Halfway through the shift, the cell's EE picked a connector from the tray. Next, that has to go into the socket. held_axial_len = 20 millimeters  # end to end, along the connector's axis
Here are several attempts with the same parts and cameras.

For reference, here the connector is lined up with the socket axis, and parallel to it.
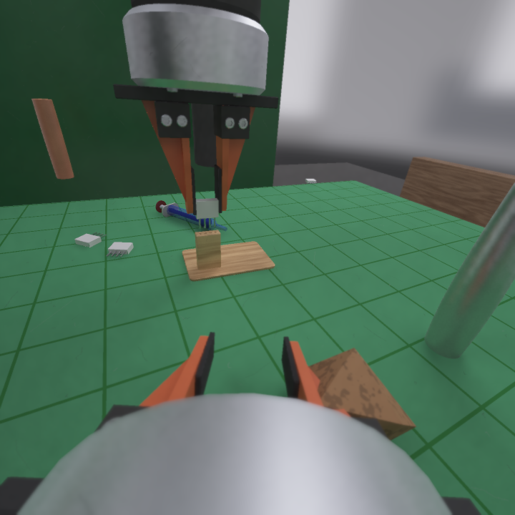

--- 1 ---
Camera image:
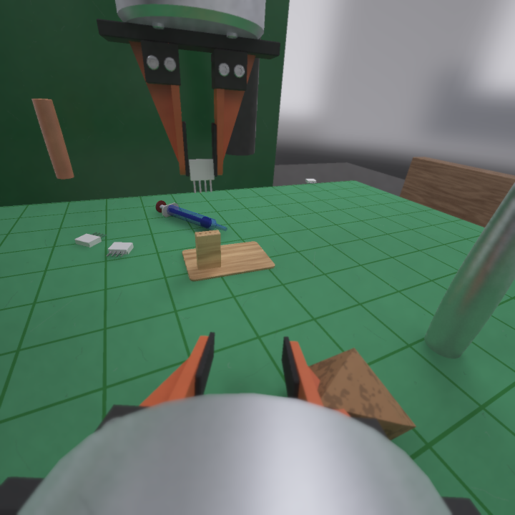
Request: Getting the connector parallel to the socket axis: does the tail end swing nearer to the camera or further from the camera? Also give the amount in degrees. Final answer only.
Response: Nearer, 9°
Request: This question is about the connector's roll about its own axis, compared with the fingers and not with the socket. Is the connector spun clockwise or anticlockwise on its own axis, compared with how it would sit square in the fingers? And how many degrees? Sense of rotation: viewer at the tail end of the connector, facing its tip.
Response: Anticlockwise, 6°
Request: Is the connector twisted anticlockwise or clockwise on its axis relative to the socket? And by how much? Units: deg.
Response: Clockwise, 1°
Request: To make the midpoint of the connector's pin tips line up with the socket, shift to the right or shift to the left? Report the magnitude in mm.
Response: Right, 1.9 mm
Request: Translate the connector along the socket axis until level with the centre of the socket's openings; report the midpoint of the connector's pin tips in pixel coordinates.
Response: (205, 232)
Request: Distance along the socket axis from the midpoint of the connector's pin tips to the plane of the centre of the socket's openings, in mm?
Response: 29.2 mm

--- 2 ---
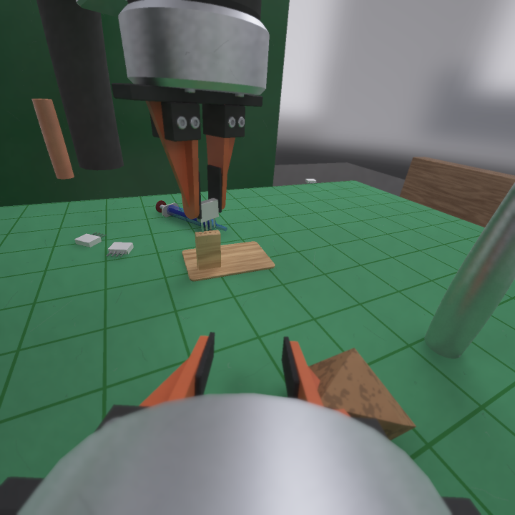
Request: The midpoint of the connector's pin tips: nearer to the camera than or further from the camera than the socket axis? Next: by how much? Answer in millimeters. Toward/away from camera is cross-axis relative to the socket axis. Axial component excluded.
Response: Nearer, 3.8 mm
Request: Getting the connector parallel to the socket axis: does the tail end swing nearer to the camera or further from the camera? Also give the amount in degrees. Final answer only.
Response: Further, 1°
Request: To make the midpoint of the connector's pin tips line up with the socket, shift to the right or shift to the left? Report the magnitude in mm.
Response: Left, 1.0 mm
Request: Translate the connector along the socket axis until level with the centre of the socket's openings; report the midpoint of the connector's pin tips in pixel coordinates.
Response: (209, 235)
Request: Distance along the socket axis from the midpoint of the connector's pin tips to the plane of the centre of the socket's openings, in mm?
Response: 4.3 mm

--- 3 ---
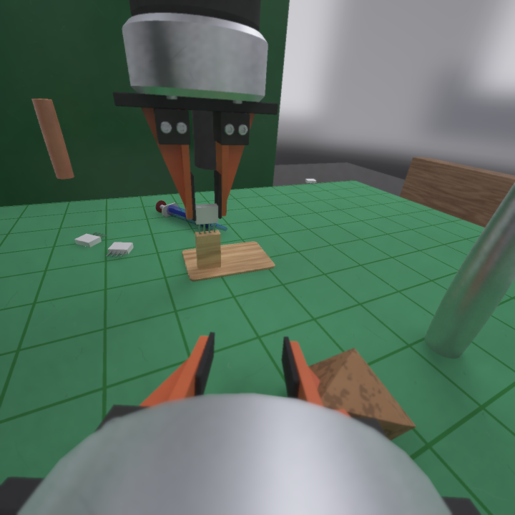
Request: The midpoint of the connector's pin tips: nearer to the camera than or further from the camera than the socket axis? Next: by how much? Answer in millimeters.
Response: Nearer, 1.9 mm
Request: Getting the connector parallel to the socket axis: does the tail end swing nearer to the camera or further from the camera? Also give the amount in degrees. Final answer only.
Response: 0°
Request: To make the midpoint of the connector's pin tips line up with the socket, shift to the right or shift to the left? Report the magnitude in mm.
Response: Right, 0.5 mm
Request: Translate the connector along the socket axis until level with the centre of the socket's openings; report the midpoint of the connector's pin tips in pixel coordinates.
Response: (207, 234)
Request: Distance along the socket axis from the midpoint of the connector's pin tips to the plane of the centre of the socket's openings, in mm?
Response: 0.8 mm

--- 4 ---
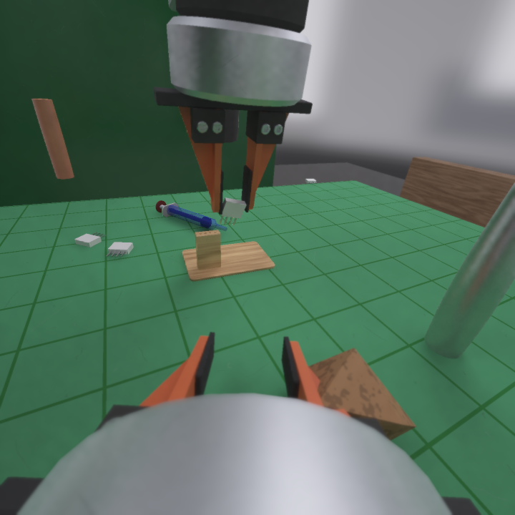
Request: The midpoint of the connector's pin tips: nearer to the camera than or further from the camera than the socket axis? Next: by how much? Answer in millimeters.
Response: Further, 6.4 mm
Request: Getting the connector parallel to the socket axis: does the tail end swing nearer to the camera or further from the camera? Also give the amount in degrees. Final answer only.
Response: Further, 13°
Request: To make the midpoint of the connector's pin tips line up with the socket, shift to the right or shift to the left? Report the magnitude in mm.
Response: Left, 13.6 mm
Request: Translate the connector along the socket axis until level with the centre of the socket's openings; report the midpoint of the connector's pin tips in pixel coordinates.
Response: (226, 229)
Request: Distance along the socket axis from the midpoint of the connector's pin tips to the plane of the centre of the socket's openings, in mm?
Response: 4.0 mm

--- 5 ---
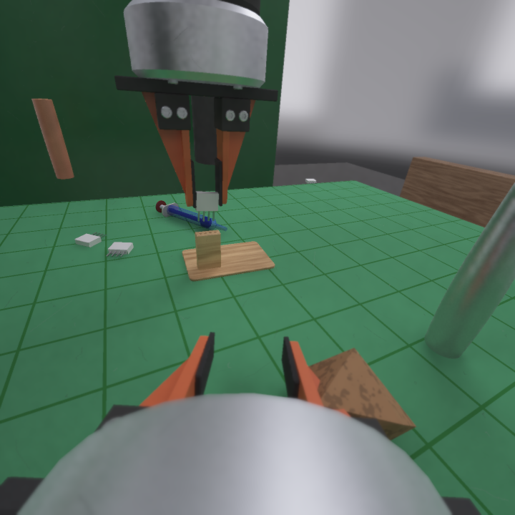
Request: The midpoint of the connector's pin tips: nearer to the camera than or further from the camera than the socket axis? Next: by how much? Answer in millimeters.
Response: Further, 3.4 mm
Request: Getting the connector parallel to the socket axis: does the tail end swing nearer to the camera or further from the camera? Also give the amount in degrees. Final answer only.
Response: Nearer, 1°
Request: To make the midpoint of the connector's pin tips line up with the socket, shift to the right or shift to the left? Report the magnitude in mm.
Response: Right, 0.8 mm
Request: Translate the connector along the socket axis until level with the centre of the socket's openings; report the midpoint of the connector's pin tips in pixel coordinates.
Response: (206, 230)
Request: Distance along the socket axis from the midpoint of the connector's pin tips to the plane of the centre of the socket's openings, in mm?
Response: 7.7 mm

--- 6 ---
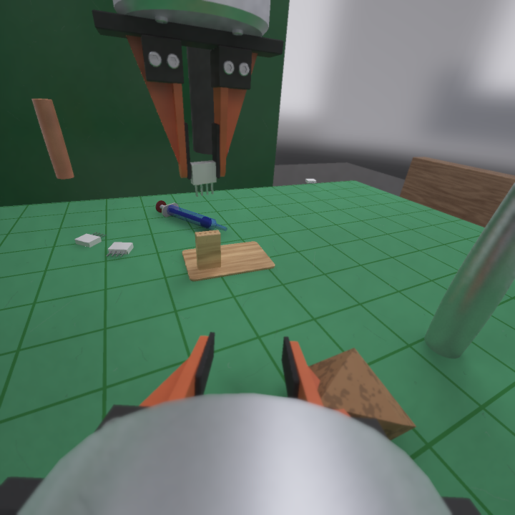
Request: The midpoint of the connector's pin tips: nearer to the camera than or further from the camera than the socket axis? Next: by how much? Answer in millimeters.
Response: Nearer, 5.2 mm
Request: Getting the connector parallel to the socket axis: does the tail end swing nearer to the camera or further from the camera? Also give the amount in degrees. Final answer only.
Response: Further, 3°
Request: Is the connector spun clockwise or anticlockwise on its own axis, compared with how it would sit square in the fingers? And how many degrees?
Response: Anticlockwise, 10°
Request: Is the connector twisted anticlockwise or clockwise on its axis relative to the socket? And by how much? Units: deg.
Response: Anticlockwise, 10°
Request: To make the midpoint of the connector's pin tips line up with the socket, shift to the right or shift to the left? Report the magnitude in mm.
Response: Right, 1.0 mm
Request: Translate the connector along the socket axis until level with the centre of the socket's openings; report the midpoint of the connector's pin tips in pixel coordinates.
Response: (206, 236)
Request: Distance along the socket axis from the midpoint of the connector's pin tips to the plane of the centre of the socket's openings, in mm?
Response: 29.1 mm

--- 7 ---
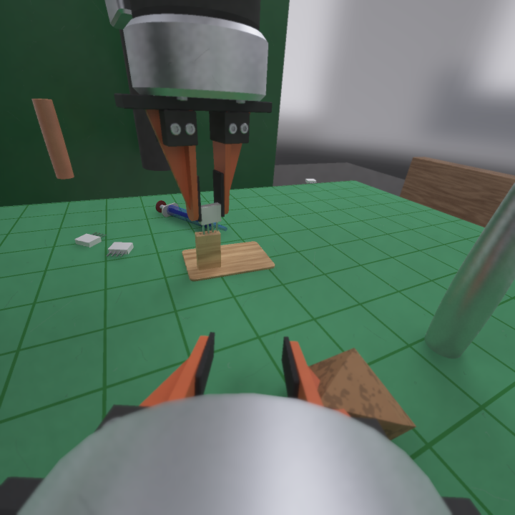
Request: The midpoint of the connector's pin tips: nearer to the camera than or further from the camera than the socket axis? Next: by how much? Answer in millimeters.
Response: Nearer, 1.5 mm
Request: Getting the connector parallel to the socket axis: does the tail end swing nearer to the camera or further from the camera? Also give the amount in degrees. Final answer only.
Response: 0°
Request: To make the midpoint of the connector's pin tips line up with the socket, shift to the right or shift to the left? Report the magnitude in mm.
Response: Left, 2.0 mm
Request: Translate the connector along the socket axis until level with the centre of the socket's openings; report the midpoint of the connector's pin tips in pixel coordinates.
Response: (210, 233)
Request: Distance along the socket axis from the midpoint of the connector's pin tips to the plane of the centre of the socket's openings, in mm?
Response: 0.8 mm
